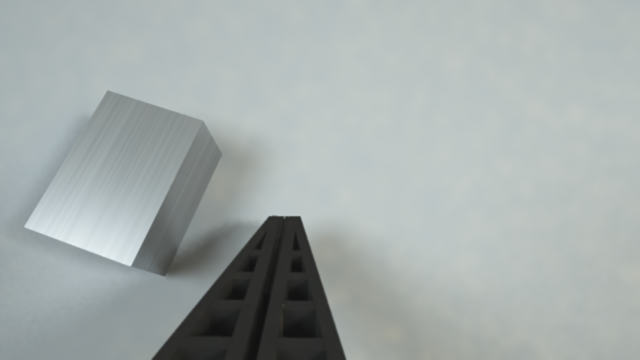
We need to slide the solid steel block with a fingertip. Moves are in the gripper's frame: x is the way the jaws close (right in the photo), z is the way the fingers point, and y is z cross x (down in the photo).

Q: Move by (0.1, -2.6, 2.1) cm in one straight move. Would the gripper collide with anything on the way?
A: No.
